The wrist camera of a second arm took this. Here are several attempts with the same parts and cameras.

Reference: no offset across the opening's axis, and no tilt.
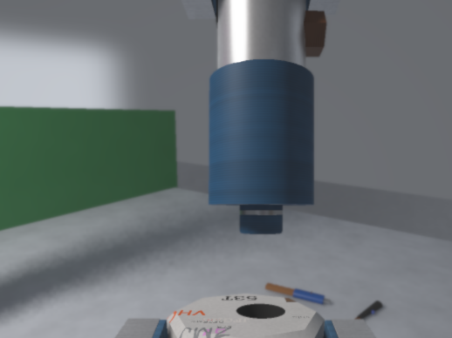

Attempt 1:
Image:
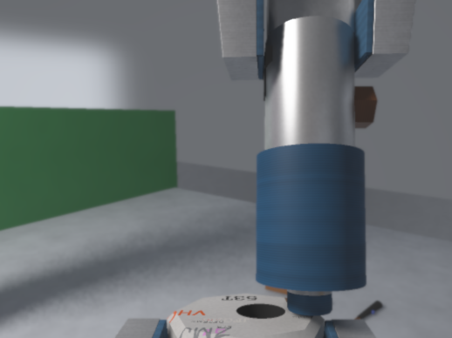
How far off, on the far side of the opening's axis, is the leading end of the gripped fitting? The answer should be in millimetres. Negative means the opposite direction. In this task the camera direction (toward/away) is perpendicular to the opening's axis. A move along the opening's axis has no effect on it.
-0.9
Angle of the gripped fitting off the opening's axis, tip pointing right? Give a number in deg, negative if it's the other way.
0
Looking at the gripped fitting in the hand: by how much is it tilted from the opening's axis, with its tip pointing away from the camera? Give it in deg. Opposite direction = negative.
-2
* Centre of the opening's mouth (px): (260, 310)

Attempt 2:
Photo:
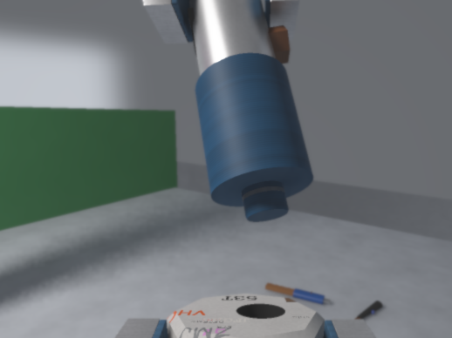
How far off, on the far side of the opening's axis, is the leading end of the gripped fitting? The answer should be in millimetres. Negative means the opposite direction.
-1.4
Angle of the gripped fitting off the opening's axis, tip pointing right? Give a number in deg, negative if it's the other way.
11
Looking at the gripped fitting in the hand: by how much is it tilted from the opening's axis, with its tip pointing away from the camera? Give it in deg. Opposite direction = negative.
-16
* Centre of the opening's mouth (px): (260, 310)
